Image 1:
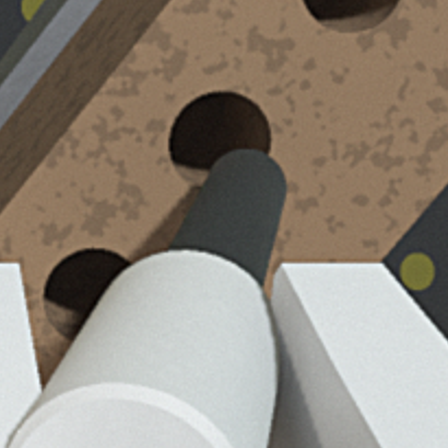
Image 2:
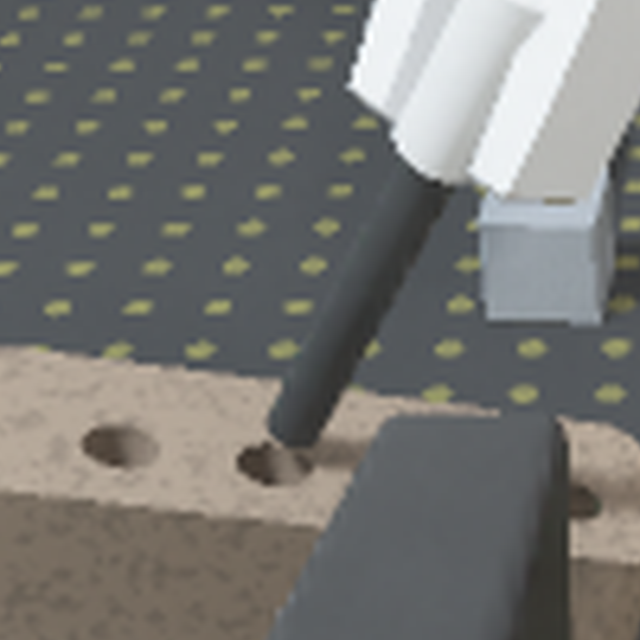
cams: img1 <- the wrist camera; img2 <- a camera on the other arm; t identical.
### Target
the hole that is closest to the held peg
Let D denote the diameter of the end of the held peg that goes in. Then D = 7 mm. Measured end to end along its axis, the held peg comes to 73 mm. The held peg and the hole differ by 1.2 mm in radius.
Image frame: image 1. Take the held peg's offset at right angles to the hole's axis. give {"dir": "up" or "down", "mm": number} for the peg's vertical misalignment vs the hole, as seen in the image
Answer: {"dir": "down", "mm": 3.5}
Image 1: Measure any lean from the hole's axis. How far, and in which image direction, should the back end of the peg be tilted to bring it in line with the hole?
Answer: 17° to the right
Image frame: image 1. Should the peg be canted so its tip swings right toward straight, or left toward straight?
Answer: Left
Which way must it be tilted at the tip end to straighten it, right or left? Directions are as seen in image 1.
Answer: left
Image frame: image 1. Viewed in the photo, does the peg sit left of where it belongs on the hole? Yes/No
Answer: No
